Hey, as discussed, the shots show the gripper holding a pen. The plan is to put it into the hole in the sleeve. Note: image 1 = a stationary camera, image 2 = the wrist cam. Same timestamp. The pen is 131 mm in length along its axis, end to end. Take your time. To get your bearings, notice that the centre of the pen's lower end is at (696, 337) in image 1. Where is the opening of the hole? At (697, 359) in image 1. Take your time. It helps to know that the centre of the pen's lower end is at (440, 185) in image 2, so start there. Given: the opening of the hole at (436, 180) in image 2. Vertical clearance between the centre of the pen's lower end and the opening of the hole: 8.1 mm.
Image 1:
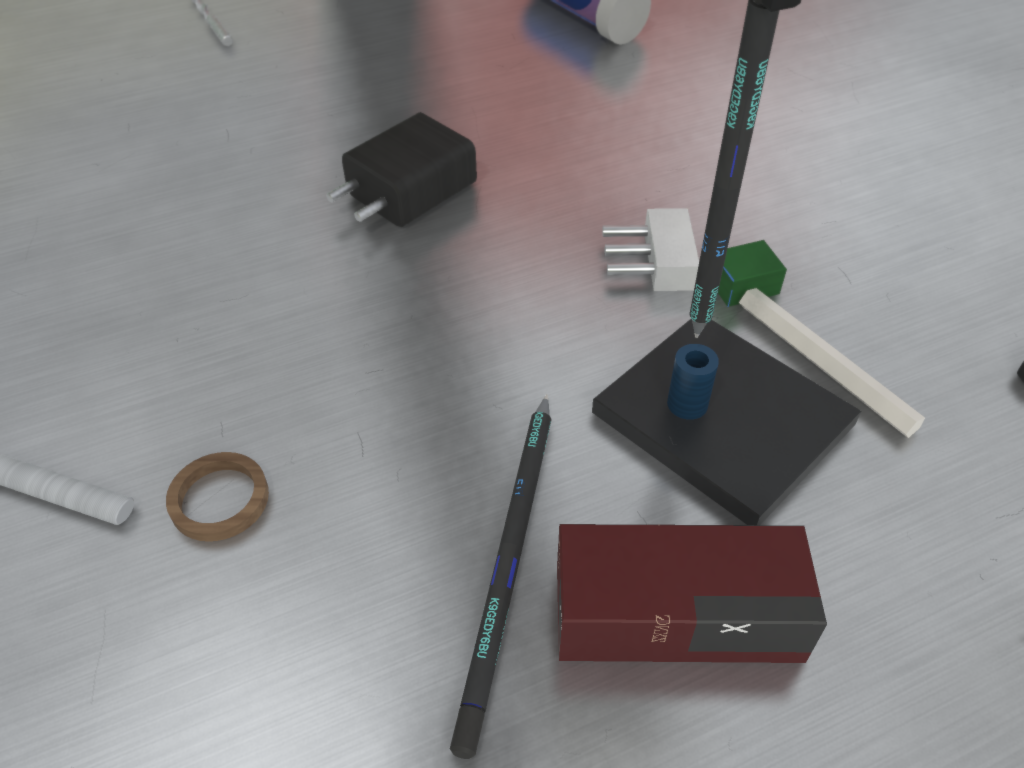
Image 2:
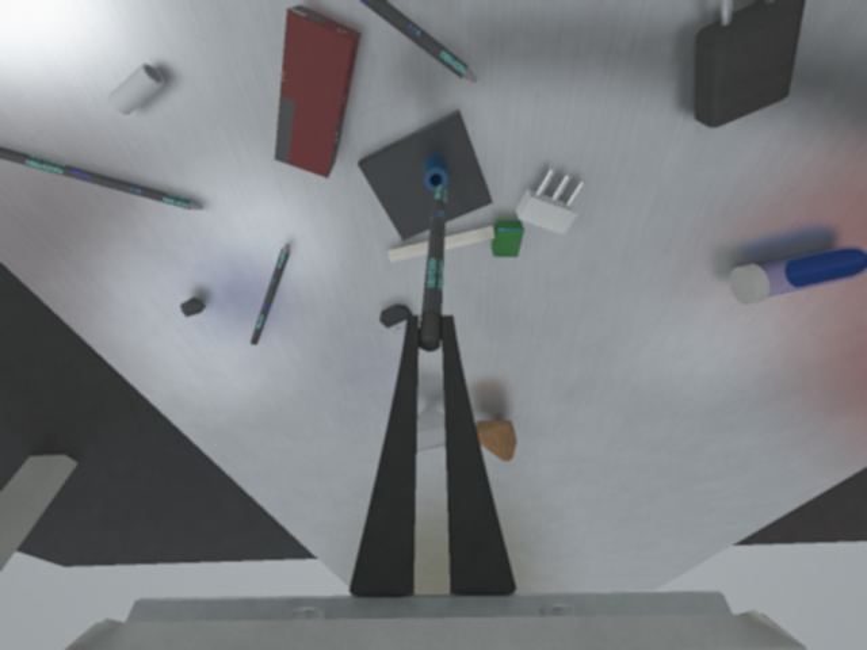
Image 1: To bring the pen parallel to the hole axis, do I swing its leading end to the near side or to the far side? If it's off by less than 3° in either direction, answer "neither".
near side
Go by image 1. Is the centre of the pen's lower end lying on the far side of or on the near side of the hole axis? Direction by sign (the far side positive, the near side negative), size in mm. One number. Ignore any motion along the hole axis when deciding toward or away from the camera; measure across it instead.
2
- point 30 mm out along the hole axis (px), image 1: (711, 293)
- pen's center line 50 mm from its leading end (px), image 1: (719, 224)
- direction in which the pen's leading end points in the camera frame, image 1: [0.03, 0.61, 0.79]
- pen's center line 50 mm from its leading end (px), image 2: (437, 225)
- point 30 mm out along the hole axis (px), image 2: (436, 203)
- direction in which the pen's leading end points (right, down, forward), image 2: [0.04, -0.67, 0.74]
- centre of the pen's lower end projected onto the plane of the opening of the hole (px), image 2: (440, 179)
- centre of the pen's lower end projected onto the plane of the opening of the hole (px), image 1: (692, 354)
